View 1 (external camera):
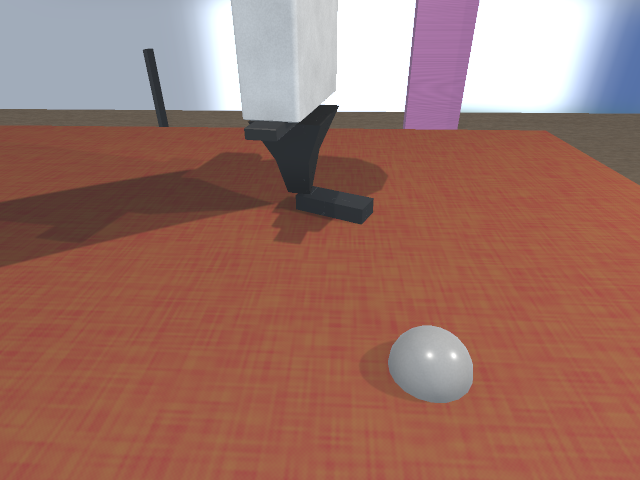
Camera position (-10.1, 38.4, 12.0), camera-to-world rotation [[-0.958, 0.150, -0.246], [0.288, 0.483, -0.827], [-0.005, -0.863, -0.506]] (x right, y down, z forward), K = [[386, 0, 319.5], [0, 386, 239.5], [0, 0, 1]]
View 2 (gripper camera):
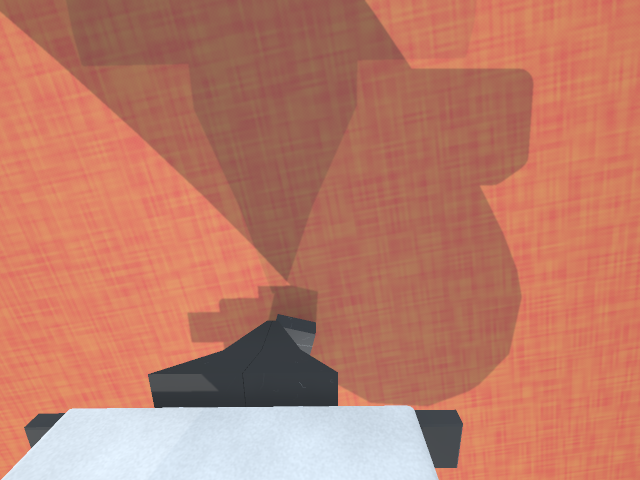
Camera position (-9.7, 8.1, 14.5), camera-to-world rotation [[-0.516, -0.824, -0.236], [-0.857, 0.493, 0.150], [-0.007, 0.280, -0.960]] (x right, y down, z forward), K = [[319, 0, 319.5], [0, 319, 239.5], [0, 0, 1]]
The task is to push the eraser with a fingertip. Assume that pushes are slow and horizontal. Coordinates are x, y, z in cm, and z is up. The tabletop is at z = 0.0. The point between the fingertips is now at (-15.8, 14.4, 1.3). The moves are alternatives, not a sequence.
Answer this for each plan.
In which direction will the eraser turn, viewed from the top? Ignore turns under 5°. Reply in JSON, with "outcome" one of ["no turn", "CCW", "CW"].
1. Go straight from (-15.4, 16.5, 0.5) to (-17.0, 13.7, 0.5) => {"outcome": "CW"}
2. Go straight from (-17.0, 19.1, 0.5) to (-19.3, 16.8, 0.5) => {"outcome": "CCW"}
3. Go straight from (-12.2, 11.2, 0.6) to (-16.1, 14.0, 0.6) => {"outcome": "no turn"}
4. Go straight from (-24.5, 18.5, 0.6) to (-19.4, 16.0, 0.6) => {"outcome": "no turn"}
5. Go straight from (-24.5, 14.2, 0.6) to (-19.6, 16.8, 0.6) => {"outcome": "CW"}
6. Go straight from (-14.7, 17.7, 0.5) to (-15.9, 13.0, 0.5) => {"outcome": "CW"}
